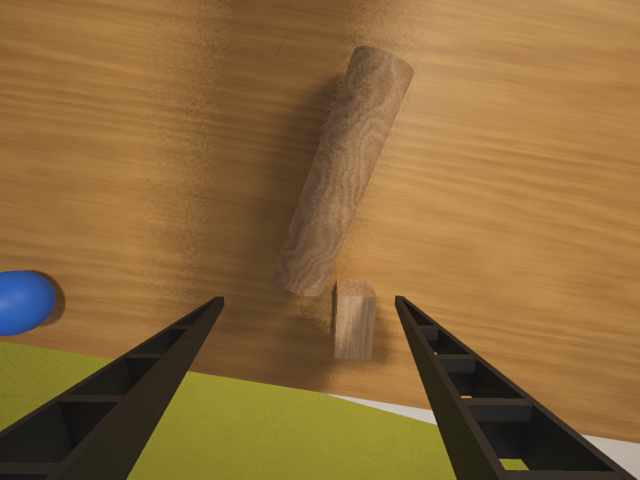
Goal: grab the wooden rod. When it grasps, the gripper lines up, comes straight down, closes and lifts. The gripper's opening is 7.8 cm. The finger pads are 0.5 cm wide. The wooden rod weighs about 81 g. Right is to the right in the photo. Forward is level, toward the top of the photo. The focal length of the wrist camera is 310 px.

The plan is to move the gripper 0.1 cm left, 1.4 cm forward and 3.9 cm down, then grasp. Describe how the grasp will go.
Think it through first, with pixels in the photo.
Open fingertips: (242, 247) and (380, 246)
Their height above the table: 4.1 cm
Way in: clear.
Between the pads: nothing. They close 0.6 cm short of it.
Answer: The fingers miss it, and close on air.

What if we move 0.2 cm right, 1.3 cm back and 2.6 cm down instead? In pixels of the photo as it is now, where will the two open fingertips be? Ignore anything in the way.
(244, 300) and (386, 300)

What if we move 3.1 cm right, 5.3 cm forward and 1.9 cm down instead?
(293, 179) and (462, 177)

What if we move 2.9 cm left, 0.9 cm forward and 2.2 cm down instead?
(181, 264) and (331, 263)

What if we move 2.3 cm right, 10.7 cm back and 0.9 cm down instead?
(284, 461) and (419, 463)
